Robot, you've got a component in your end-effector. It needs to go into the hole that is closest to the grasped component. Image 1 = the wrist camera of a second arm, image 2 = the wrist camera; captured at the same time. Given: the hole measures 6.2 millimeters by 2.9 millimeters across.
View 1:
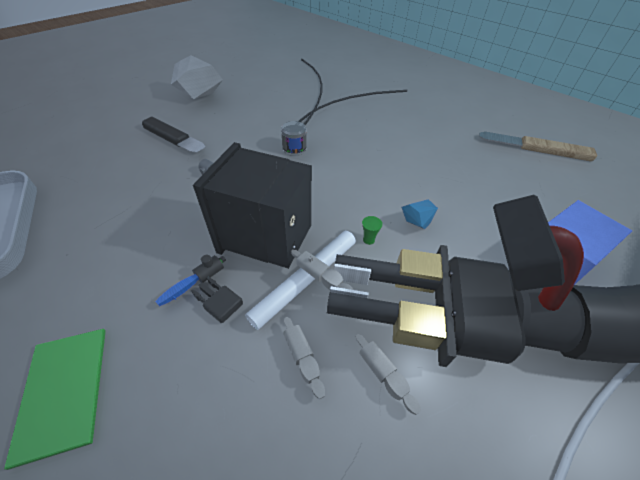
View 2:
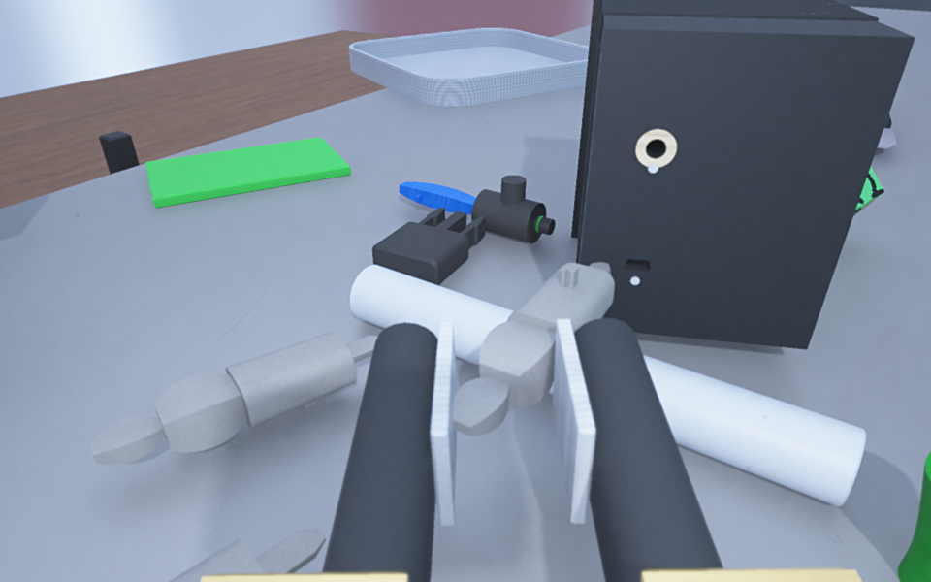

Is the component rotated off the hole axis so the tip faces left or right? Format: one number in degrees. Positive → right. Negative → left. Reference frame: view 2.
21

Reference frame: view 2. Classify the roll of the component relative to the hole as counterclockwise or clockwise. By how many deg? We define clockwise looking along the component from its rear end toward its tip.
counterclockwise, 1°

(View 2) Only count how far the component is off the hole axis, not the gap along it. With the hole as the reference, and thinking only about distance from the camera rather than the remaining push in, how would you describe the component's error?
Closer to the camera than the target

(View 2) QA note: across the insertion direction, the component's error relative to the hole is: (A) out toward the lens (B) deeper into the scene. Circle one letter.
A

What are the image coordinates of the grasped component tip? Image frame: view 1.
(291, 250)

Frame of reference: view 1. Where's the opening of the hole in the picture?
(293, 243)

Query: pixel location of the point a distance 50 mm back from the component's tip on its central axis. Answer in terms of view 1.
(337, 284)

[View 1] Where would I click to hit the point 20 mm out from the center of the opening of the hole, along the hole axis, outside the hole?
(315, 250)

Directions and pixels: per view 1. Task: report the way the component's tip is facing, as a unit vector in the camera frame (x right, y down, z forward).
[-0.75, -0.51, 0.42]

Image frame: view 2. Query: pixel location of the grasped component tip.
(604, 264)

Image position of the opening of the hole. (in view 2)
(637, 265)

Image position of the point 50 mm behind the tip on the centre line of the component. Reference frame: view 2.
(503, 379)

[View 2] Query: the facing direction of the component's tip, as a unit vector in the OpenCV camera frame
[0.52, -0.44, 0.73]

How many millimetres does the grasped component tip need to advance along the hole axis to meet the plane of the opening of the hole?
1.5 mm

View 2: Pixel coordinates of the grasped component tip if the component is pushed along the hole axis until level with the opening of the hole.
(604, 261)

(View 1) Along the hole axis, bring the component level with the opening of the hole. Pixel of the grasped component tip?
(290, 250)

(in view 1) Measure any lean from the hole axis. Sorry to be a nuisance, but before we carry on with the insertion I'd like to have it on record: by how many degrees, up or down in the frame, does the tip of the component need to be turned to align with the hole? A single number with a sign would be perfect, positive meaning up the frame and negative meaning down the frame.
-17°

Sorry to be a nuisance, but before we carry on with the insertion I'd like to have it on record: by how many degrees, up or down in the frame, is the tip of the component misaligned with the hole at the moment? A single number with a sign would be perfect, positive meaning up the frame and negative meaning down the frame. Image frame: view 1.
+17°

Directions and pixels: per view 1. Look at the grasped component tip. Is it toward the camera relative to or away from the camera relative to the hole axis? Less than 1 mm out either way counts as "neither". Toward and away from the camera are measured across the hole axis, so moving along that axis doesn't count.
toward
